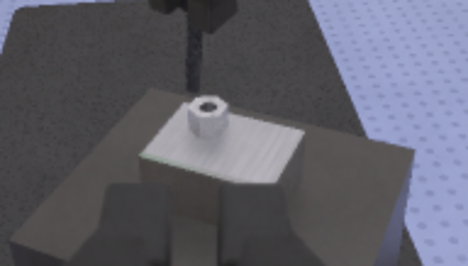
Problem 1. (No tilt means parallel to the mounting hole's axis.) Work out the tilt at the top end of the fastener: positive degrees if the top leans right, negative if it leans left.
+4°
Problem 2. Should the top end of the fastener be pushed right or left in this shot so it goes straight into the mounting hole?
Left.
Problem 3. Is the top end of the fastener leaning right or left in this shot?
Right.
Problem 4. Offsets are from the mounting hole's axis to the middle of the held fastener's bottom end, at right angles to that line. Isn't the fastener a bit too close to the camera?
Yes
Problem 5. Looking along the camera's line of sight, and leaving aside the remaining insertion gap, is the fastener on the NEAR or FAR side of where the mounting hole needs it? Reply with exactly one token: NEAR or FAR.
NEAR
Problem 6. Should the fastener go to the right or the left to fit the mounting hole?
It should go to the right.
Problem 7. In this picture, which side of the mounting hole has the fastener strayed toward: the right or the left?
It has strayed toward the left.
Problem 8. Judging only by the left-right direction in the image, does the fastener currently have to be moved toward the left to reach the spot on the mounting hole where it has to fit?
No
